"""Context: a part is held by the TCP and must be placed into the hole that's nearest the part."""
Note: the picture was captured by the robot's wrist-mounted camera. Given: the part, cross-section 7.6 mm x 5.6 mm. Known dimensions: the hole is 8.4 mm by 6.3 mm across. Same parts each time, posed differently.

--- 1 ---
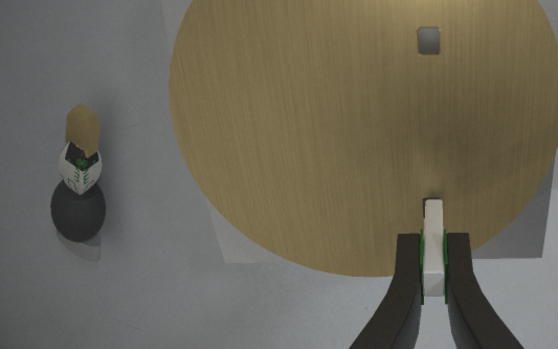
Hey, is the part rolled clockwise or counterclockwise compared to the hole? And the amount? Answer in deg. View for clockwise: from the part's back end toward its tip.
0°
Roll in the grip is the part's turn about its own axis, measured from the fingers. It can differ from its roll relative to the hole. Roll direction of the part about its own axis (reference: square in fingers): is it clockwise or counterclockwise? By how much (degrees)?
0°
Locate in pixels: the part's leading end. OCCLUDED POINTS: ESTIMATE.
[434, 209]
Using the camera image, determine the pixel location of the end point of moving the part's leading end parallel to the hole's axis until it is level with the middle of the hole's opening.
[433, 204]

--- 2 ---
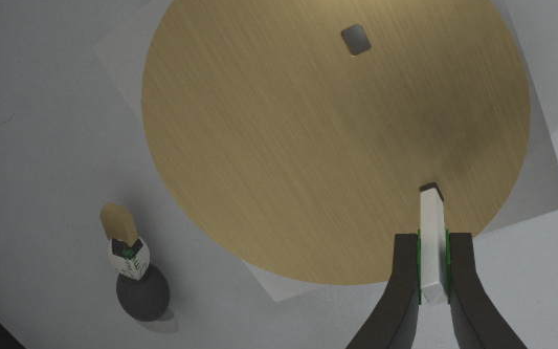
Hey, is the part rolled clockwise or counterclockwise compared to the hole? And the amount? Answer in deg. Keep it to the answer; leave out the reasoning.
0°
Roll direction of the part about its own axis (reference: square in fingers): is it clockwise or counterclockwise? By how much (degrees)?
Counterclockwise, 21°
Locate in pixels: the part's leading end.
[431, 198]
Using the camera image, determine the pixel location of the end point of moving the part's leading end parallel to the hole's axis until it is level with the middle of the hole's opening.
[431, 194]

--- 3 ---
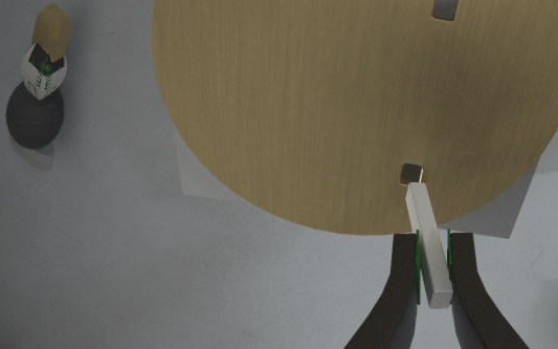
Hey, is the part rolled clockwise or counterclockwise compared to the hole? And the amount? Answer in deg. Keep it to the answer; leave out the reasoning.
Clockwise, 1°
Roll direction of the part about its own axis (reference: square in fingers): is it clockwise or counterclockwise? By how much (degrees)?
Clockwise, 13°
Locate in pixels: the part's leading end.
[415, 191]
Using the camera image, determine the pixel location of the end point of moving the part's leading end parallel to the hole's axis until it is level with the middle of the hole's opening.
[415, 184]

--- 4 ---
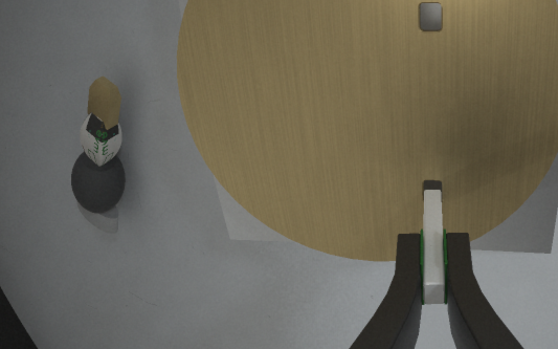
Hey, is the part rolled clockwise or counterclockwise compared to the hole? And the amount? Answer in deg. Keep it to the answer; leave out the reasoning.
0°
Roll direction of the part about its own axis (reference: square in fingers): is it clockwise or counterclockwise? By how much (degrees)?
0°
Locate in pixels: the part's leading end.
[432, 198]
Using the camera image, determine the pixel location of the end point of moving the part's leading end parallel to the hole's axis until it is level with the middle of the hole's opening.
[433, 196]

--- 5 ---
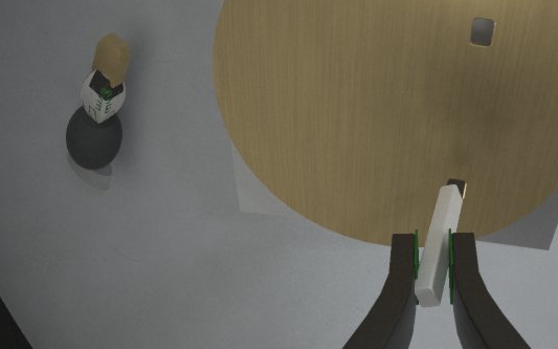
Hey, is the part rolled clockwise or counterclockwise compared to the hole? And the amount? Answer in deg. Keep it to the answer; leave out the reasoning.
Counterclockwise, 26°
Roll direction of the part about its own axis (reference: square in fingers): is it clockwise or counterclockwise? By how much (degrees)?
Counterclockwise, 19°
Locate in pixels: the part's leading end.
[451, 194]
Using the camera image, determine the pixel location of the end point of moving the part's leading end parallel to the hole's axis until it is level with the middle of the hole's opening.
[452, 175]

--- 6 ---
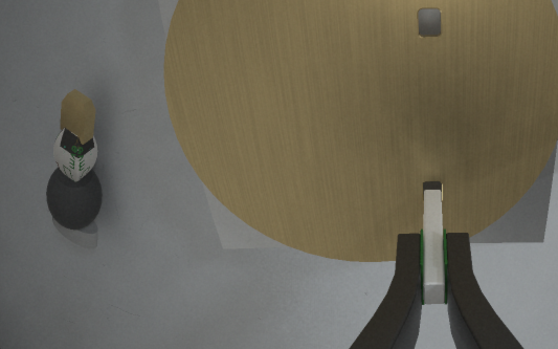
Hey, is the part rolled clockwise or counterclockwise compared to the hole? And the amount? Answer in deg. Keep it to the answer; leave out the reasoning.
0°
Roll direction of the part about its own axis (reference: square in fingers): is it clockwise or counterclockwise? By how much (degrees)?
0°
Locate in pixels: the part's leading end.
[432, 198]
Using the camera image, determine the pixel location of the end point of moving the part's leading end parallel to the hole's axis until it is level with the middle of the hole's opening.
[432, 192]

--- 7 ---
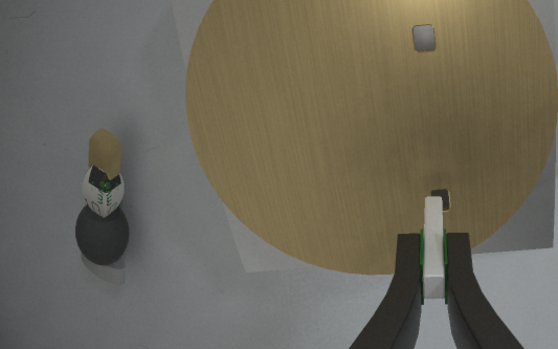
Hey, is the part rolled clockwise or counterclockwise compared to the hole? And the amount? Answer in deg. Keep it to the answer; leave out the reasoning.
Clockwise, 5°
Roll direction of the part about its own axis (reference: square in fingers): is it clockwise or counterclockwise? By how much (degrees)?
0°
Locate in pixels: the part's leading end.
[433, 206]
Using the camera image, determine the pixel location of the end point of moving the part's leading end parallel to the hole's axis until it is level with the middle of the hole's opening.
[433, 192]

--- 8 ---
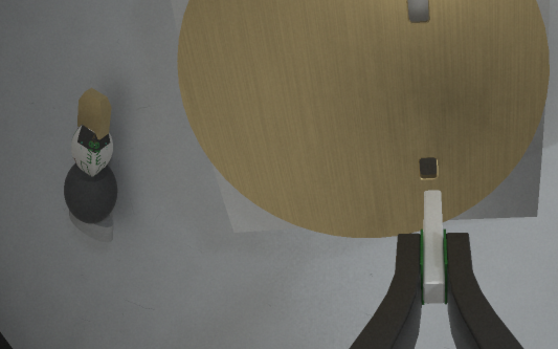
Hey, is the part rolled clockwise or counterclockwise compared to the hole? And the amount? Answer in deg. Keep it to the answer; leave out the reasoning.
Clockwise, 2°
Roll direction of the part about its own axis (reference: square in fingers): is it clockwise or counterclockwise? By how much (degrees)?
0°
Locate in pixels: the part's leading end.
[432, 199]
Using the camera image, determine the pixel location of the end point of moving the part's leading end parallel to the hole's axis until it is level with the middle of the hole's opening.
[432, 172]
